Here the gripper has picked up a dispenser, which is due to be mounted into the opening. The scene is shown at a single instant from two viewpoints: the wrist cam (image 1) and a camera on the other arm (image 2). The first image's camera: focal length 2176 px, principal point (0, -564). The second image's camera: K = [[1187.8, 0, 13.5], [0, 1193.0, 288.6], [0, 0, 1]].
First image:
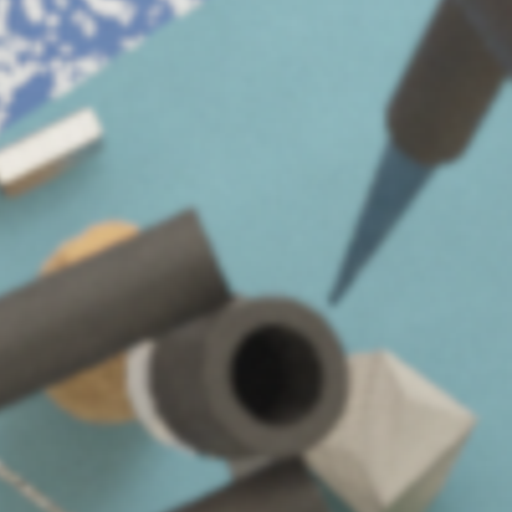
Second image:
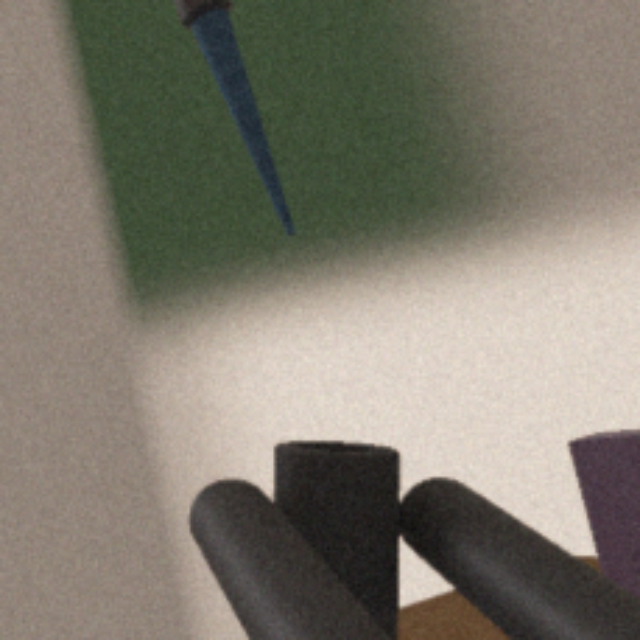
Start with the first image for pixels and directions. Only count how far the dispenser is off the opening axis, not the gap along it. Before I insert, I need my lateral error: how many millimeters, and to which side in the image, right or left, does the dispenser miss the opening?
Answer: 2.2 mm, right
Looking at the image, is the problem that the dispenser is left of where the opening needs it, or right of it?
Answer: It's right of it.
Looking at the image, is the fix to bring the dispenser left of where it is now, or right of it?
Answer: The fix is to bring it left.
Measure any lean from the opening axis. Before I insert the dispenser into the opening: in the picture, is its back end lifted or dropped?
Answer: Lifted
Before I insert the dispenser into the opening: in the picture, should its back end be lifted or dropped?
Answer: Dropped
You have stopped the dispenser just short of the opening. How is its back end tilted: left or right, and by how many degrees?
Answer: Right, 7°
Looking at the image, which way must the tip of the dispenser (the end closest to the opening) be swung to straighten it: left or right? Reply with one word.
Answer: right
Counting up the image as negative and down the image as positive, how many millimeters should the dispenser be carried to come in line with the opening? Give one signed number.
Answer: +6.4 mm
